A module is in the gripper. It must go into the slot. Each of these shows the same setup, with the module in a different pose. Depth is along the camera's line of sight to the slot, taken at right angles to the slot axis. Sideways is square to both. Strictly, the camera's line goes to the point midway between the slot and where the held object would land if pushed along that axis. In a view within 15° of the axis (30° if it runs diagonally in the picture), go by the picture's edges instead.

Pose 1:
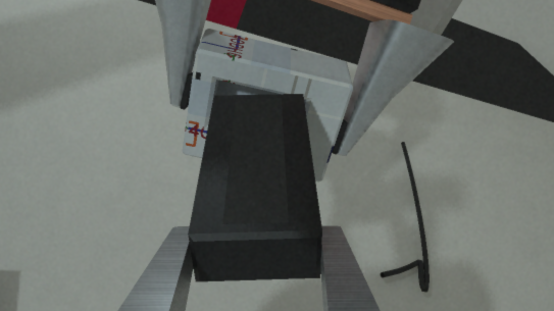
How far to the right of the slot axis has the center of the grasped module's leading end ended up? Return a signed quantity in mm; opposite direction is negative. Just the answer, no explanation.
1

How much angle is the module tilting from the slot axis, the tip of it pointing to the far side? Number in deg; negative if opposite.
-0.2

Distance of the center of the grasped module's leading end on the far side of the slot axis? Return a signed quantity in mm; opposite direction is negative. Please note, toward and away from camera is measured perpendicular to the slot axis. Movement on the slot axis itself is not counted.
-7

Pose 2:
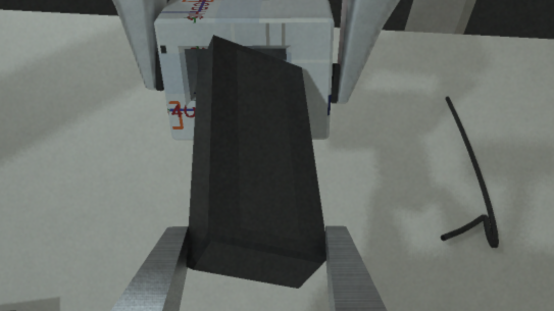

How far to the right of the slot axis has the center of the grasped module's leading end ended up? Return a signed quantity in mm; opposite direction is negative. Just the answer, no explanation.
4

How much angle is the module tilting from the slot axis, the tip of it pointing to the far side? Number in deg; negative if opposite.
-14.6

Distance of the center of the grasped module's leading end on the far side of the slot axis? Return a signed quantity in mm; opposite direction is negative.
-7

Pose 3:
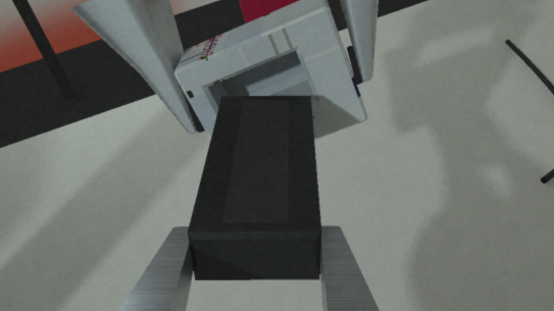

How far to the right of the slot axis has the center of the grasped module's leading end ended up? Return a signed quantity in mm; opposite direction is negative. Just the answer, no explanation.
3

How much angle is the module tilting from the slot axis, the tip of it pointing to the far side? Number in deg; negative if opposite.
-2.5

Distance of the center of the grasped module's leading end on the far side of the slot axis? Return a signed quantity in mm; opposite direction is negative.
6

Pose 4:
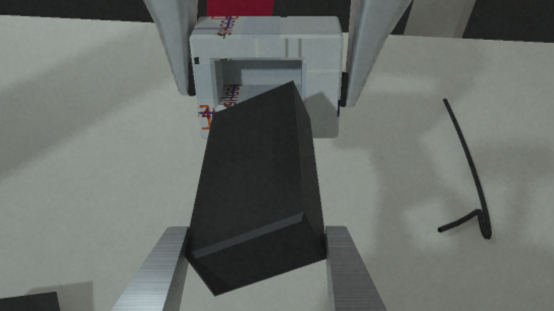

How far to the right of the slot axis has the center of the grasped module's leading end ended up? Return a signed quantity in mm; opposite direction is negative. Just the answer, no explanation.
2

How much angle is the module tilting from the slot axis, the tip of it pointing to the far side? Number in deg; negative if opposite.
0.1

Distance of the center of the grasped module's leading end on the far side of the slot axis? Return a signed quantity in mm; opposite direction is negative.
0

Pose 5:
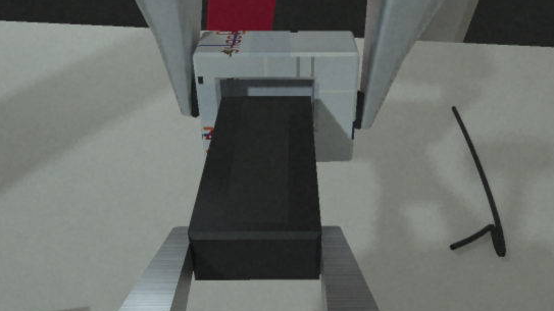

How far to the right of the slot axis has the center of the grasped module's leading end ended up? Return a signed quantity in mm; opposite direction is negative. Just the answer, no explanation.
0

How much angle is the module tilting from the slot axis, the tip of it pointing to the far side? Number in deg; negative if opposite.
0.0

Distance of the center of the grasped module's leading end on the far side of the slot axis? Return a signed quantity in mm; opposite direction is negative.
0

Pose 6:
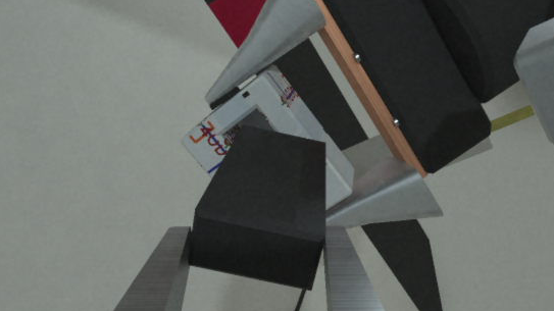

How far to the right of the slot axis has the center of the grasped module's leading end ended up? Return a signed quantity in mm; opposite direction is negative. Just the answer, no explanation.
5

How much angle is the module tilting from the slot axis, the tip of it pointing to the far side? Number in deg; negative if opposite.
3.8

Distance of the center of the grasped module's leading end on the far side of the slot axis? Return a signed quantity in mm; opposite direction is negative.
-11

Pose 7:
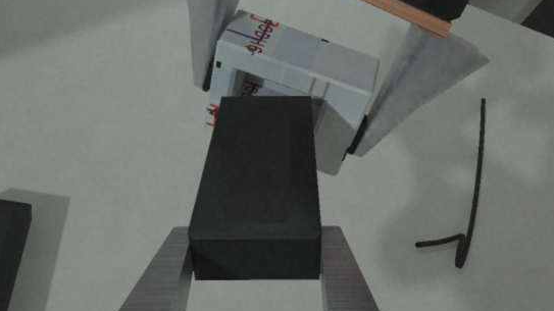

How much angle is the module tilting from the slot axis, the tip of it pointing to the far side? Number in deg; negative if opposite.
14.6

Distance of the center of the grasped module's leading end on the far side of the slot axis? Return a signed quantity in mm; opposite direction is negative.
-6

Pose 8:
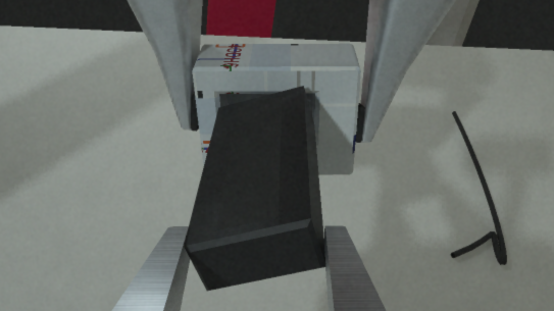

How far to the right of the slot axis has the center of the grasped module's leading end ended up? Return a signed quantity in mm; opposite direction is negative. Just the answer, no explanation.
0

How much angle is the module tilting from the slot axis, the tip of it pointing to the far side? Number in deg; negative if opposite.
0.0

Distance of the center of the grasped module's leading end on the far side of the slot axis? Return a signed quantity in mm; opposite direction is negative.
-4
